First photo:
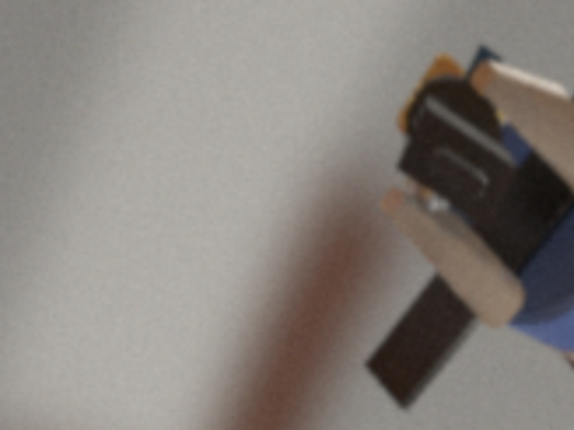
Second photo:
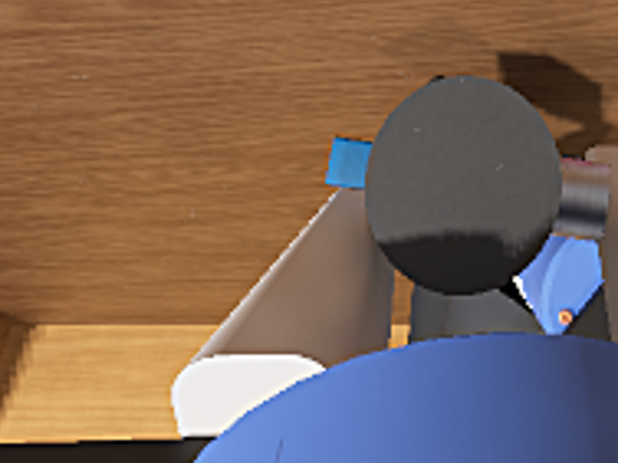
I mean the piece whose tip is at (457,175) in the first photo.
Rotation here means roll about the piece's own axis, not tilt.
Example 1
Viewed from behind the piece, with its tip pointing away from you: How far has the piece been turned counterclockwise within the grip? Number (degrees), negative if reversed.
-11

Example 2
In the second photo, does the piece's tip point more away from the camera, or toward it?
away

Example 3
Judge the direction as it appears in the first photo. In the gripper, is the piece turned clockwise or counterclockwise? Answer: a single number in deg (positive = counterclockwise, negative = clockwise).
11

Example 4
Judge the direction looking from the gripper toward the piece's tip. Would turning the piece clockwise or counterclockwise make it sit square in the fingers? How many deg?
counterclockwise, 11°

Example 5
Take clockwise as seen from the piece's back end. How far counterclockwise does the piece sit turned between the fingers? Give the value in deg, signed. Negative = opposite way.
-11
